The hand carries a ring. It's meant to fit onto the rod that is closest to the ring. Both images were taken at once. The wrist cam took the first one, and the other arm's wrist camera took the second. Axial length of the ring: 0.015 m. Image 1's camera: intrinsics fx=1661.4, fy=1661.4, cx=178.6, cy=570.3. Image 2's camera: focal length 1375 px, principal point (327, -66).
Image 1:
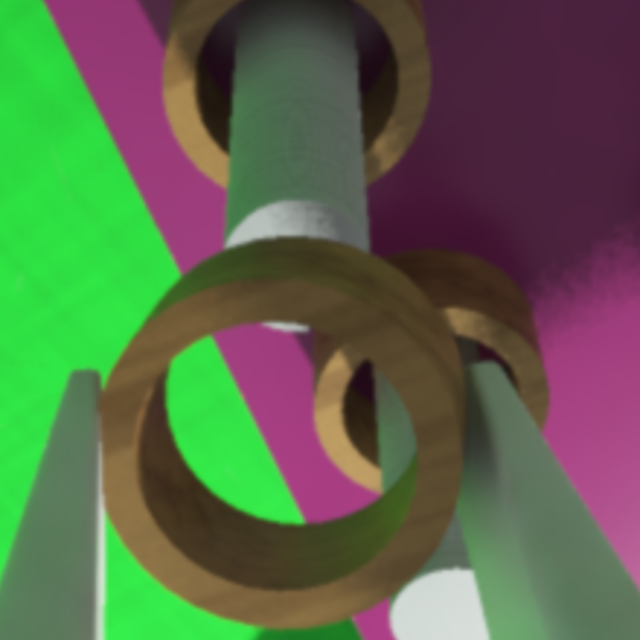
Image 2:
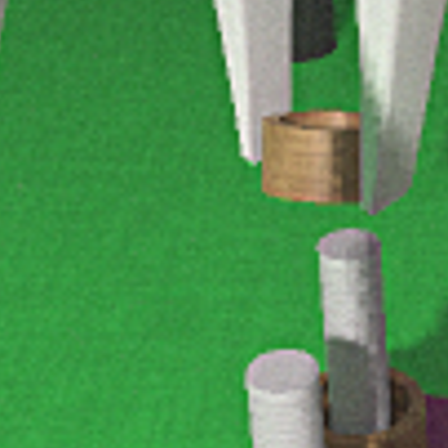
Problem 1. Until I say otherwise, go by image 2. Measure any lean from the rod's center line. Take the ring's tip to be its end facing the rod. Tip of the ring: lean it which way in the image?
Right
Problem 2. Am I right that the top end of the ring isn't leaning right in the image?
No
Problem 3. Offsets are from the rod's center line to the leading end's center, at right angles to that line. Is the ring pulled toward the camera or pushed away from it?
pulled
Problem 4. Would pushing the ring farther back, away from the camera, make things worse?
No
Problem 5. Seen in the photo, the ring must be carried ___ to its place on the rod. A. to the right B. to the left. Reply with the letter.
A
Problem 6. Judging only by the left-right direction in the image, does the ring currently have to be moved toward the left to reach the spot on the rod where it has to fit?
No
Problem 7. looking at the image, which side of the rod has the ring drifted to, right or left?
left
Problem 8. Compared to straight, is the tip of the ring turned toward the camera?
Yes
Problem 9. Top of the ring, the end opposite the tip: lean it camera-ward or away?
Camera-ward
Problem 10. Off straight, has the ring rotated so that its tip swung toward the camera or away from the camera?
Toward the camera
